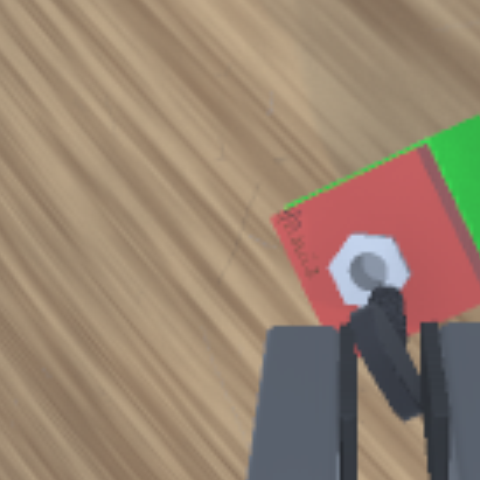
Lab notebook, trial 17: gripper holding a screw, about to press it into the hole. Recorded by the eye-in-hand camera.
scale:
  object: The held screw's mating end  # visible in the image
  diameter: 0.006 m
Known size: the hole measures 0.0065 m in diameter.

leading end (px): (386, 300)
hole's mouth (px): (368, 271)
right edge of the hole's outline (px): (387, 272)
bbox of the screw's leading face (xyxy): [368, 284, 403, 315]
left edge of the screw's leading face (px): (368, 301)
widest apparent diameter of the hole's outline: 39 px
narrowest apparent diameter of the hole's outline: 37 px
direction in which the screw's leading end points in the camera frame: [0.01, -0.27, 0.96]
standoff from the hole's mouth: 1.1 mm
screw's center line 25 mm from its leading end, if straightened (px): (351, 334)
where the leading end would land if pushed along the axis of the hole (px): (387, 298)

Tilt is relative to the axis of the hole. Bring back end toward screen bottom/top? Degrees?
Toward screen top, 15°

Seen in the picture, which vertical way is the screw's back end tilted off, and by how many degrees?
Down, 15°

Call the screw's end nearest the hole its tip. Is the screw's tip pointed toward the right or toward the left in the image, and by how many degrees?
Toward the left, 13°

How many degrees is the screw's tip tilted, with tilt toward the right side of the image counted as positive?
-13°

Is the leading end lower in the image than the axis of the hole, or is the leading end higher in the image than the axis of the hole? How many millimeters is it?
lower, 4.5 mm

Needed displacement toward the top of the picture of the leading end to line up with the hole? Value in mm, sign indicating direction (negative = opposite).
4.5
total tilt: 20°
